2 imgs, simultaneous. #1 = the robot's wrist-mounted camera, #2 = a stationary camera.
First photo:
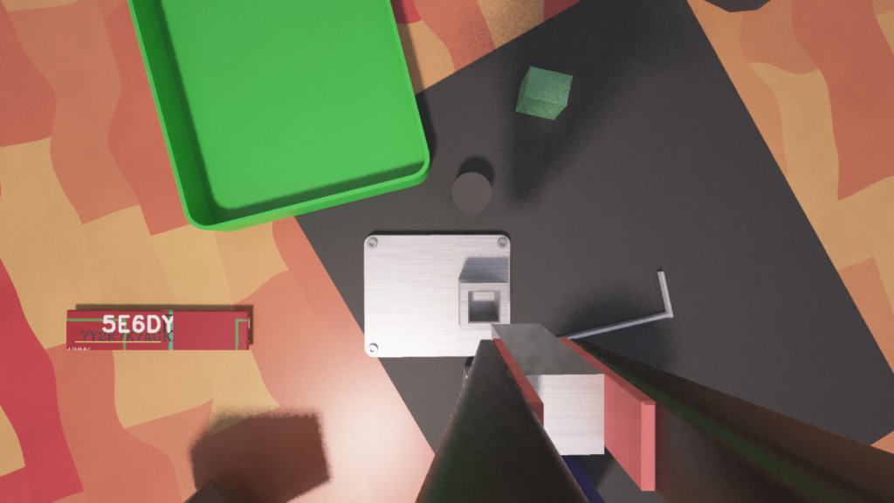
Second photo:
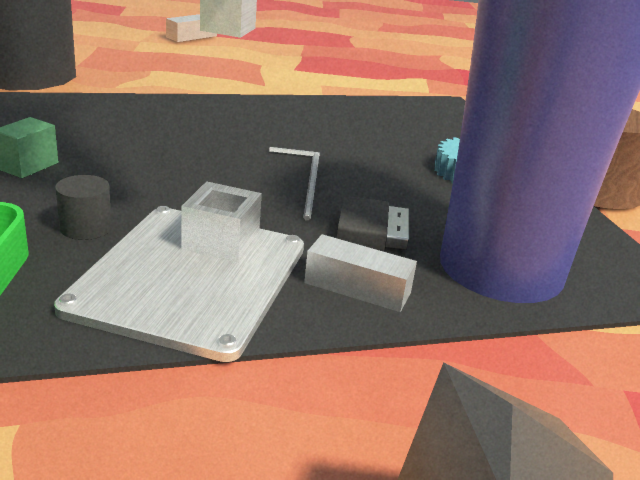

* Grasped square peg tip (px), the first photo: (515, 348)
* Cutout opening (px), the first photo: (484, 306)
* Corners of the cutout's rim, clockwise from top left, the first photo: (469, 292), (499, 292), (499, 321), (469, 321)
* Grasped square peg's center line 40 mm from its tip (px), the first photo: (556, 403)
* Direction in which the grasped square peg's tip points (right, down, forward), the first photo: [-0.03, -0.01, 1.00]
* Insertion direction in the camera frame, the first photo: [-0.03, -0.01, 1.00]
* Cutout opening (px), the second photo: (222, 199)
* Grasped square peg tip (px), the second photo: (228, 29)
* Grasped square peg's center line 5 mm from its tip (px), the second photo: (228, 16)
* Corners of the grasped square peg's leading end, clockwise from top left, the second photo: (199, 30), (216, 21), (255, 28), (240, 37)
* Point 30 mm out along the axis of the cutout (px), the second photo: (224, 137)
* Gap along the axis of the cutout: 0.0756 m
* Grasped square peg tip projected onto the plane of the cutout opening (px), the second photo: (222, 199)
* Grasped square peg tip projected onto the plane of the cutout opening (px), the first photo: (484, 307)

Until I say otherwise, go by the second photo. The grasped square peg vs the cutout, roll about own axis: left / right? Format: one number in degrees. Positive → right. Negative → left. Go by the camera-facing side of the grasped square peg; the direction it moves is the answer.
0.0
